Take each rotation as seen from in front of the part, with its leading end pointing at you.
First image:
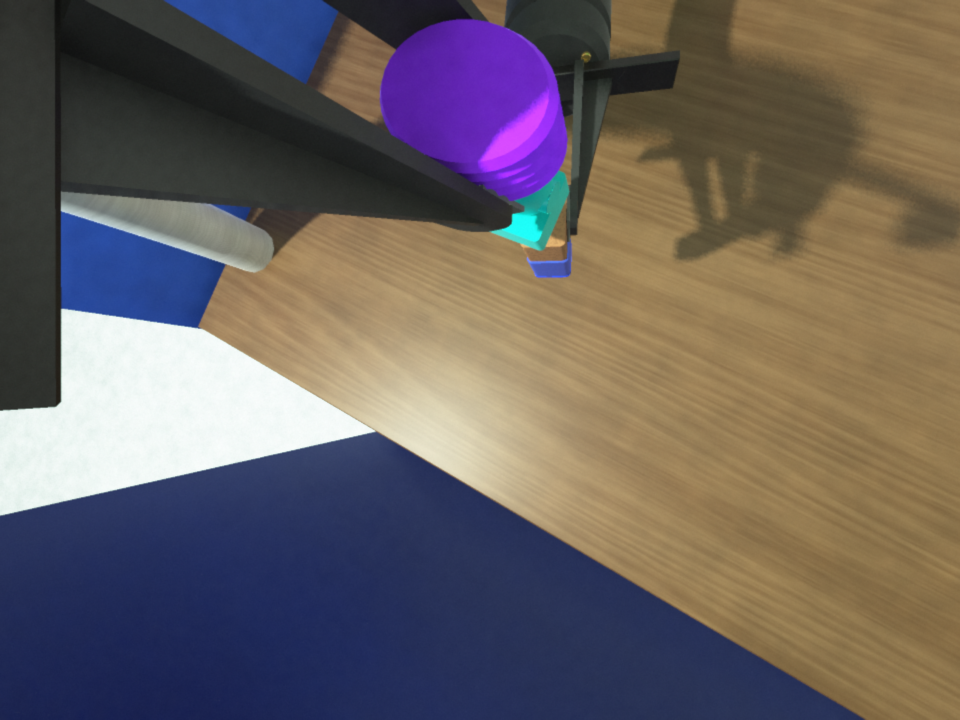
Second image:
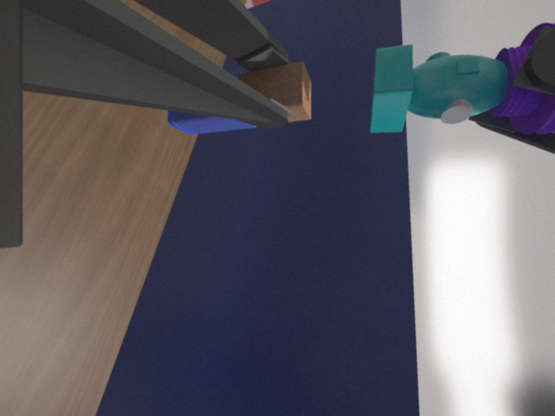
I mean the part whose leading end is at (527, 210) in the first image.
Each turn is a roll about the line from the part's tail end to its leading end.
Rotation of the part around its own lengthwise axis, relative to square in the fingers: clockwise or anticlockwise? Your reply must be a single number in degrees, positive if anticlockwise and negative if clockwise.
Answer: 23
